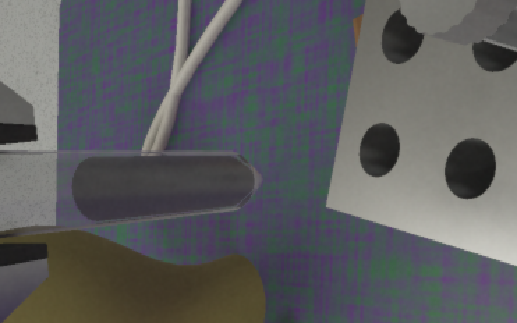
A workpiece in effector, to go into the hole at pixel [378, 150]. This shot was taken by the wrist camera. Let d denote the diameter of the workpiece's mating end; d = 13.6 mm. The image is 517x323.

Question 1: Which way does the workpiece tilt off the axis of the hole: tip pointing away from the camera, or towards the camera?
away

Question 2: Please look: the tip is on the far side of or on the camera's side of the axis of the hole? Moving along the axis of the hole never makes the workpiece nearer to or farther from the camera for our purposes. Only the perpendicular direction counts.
far side

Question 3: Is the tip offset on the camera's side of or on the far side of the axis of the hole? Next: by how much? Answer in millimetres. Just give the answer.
5.7 mm to the far side

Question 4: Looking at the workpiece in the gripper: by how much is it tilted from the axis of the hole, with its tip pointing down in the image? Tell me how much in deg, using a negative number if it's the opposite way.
-3.8

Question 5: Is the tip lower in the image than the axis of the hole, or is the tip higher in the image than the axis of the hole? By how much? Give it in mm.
10.9 mm lower

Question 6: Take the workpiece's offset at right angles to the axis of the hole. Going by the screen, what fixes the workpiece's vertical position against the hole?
Bring it higher
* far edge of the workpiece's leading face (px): [250, 178]
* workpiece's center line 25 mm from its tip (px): [196, 183]
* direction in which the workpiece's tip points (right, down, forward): [0.53, -0.13, 0.84]
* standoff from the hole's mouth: 34.8 mm
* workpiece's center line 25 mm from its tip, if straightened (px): [168, 170]
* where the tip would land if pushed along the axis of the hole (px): [357, 189]
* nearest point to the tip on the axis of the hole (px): [276, 135]
